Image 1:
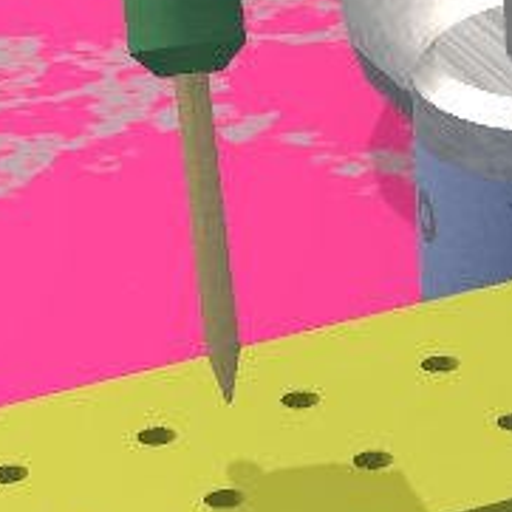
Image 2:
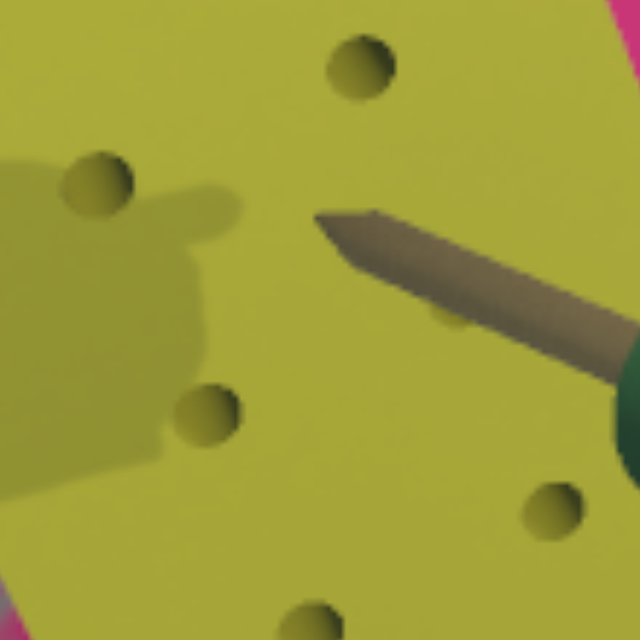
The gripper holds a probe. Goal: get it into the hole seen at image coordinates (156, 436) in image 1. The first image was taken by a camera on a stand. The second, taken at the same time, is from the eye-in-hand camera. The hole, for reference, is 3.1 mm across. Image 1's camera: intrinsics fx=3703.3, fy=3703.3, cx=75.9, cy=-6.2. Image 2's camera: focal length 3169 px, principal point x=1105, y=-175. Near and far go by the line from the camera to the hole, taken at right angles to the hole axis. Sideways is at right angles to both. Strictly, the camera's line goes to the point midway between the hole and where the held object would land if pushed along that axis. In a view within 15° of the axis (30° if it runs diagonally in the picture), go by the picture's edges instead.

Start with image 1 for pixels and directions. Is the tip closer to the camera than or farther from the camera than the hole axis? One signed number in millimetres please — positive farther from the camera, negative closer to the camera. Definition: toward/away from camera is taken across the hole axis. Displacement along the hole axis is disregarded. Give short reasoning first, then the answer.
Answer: Image 1: tip at x=229, y=402, hole at x=156, y=436
Image 2: tip at x=318, y=218, hole at x=361, y=68
Let g be the gap along the axis, d the offset away from image 1's camera, and s the offset to the right in image 1
s ≈ 5.7 mm
In image 1 it looks 2.1 mm out along the axis: 0.9 g + 0.43 d = 2.1
In image 2 it looks -5.0 mm across the axis (right is positive): 0.87 d - 0.5 s = -5.0
Solving: g = 3.5 mm, d = -2.5 mm
=> -2.5
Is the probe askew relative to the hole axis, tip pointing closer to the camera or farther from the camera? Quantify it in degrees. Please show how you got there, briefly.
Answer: If it were straight, the probe would be seen about 65° from end-on
It's seen about 88° from end-on
Its back end leans 88 - 65 = 23° farther from the camera, so its tip points closer to the camera
=> 23° closer
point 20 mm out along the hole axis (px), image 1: x=139, y=196
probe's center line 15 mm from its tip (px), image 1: x=206, y=207
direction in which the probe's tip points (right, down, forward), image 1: [0.11, 0.99, -0.07]
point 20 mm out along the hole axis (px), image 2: x=452, y=218
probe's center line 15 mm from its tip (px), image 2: x=518, y=306
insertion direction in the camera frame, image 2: [-0.39, -0.23, 0.89]
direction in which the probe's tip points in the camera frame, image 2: [-0.72, -0.16, 0.68]
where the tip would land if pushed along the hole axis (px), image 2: x=304, y=191
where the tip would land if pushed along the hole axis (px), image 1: x=231, y=445
